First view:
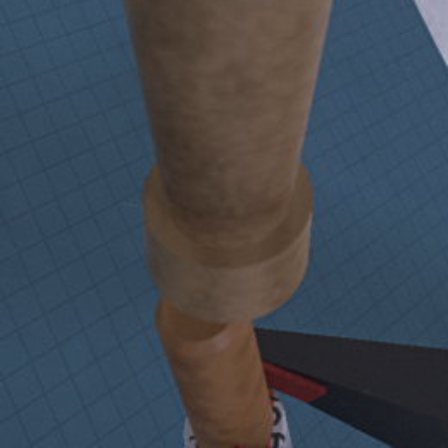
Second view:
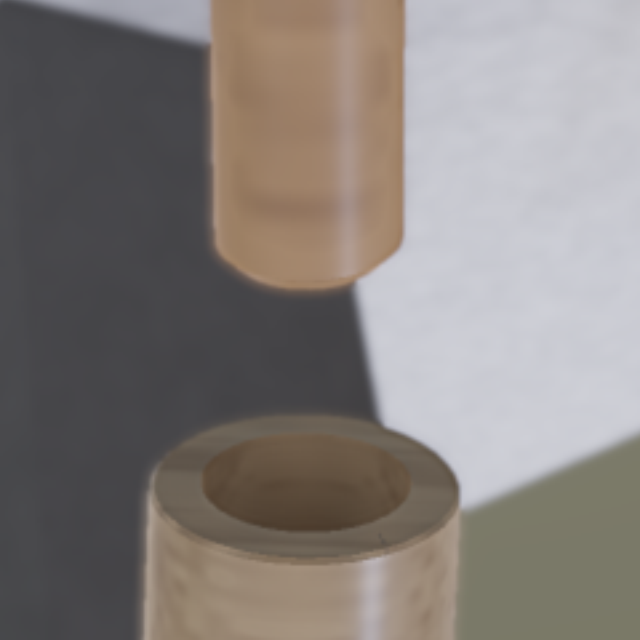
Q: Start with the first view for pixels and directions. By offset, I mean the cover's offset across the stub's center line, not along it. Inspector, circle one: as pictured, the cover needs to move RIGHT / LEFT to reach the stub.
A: Left

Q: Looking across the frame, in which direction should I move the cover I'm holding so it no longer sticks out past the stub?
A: To the left.

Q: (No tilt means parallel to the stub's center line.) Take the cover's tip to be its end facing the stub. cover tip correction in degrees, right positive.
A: 8

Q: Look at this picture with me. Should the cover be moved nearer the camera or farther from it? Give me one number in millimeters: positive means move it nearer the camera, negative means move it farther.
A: -1.8 mm

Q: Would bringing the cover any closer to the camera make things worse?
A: Yes
